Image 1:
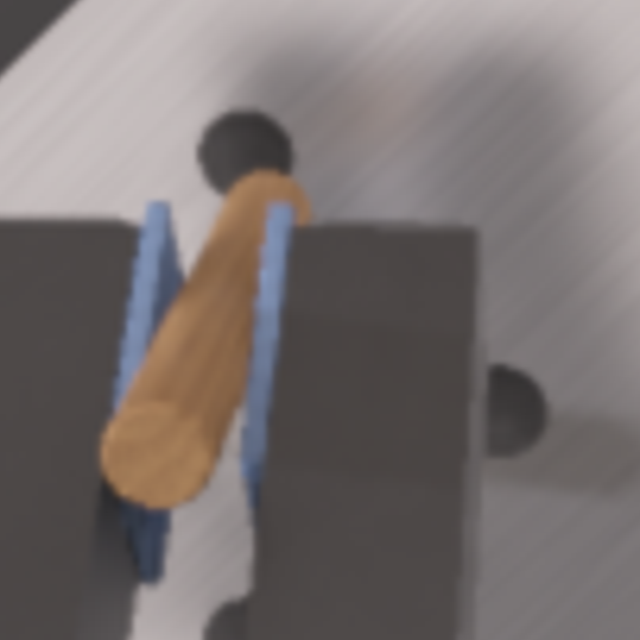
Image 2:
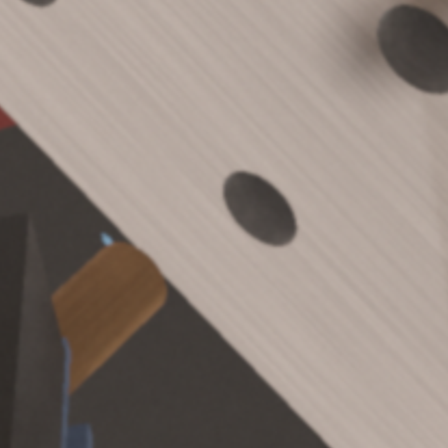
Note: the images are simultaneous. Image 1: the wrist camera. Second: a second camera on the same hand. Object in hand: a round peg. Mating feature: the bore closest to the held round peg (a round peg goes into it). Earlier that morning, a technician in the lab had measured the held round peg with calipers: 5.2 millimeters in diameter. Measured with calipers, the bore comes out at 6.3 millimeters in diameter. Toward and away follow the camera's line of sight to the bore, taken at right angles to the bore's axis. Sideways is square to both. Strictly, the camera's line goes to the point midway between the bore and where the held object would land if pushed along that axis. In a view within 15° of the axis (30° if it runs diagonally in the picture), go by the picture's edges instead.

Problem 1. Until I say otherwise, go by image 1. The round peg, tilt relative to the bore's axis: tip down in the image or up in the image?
Up
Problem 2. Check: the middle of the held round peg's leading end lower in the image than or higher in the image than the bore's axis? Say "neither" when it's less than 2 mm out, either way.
neither
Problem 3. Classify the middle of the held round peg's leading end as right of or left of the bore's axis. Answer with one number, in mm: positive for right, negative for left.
4
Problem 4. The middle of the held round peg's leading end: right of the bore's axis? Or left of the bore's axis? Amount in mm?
4 mm right
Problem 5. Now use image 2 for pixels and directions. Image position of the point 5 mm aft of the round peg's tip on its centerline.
(89, 317)
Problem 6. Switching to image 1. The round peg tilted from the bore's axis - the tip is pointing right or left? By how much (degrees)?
4° left
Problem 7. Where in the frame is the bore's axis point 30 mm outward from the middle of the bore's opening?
(126, 270)
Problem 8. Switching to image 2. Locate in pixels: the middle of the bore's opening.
(259, 209)
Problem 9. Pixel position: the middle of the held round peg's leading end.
(135, 273)
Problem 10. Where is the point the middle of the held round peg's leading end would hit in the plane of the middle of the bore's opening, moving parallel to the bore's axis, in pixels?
(254, 161)
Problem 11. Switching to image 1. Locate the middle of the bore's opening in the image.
(245, 156)
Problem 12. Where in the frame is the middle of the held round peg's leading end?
(269, 212)
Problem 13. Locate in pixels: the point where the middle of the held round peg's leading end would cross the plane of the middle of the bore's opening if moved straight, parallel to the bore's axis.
(309, 167)
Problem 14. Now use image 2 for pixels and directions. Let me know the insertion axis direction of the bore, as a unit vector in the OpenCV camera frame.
[0.62, -0.55, 0.56]
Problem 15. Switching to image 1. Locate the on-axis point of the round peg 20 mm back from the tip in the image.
(217, 325)
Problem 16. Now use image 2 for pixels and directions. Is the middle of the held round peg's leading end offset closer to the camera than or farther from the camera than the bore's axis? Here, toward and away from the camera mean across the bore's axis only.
Closer
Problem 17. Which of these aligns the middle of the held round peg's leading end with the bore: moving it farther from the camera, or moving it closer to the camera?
Farther
